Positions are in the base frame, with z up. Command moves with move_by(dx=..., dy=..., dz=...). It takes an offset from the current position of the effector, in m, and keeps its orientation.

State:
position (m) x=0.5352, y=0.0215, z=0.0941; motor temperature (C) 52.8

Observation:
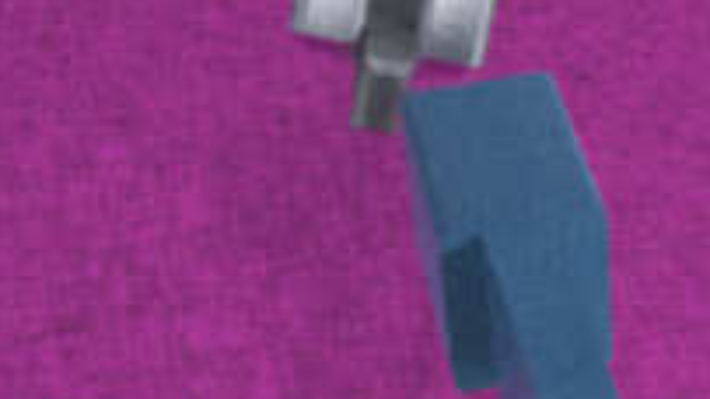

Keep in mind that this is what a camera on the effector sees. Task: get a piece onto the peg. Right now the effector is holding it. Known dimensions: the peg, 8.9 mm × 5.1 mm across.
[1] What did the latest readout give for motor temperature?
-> 52.8 C

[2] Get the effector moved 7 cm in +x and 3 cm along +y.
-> move_by(dx=0.0700, dy=0.0300, dz=0.0000)
